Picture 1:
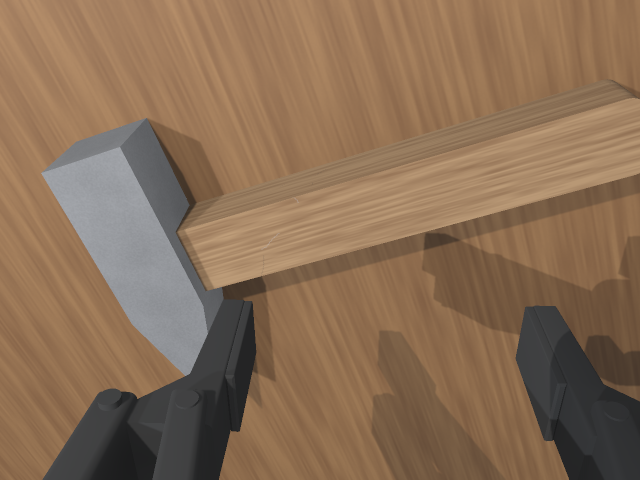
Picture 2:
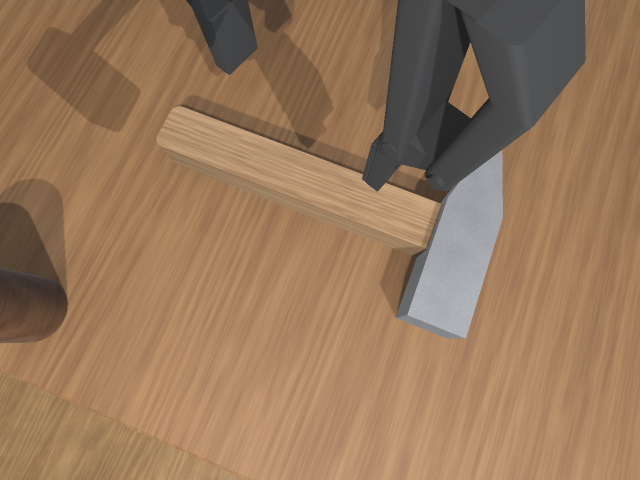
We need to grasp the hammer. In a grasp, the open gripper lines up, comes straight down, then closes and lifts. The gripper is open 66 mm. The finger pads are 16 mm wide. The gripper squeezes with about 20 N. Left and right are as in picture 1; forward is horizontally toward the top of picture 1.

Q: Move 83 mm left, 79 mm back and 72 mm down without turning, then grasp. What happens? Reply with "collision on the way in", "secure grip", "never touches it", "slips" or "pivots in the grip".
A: pivots in the grip
